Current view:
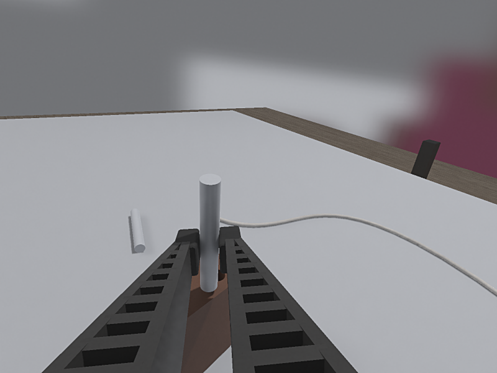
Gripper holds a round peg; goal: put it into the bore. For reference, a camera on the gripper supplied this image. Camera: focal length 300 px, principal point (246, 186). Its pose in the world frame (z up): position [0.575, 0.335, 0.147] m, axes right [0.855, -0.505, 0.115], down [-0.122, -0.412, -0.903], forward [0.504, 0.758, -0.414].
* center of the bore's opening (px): (216, 275)
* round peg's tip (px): (208, 285)
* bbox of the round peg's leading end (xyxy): [200, 278, 217, 292]
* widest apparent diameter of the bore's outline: 18 px
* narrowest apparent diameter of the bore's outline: 12 px
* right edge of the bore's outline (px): (225, 275)
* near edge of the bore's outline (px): (215, 281)
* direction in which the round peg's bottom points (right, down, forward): [-0.07, 0.85, 0.52]
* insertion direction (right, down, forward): [-0.11, 0.90, 0.41]
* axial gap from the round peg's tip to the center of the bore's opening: 3.1 mm
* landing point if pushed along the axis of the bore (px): (208, 290)
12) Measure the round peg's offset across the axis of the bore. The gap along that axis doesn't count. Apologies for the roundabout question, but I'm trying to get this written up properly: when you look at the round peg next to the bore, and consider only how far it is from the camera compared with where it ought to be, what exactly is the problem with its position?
It's too close to the camera
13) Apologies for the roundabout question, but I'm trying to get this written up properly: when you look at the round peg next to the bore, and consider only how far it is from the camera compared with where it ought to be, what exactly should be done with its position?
Move it farther from the camera
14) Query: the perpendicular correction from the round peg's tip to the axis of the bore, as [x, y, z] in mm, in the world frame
[7.5, 7.4, 0.0]
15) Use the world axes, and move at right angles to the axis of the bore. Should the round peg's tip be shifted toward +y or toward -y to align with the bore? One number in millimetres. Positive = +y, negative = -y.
7.4
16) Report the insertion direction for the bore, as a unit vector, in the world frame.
[0.00, 0.00, -1.00]
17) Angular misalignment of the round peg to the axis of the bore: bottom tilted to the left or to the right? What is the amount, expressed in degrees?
right, 3°
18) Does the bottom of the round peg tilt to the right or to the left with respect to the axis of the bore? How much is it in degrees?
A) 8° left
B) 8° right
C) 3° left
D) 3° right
D
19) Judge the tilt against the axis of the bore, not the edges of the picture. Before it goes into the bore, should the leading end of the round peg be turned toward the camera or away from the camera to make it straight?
toward
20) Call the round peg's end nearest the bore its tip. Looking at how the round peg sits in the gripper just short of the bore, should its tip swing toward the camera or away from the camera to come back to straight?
Its tip should swing 7° toward the camera.
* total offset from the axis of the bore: 10.6 mm
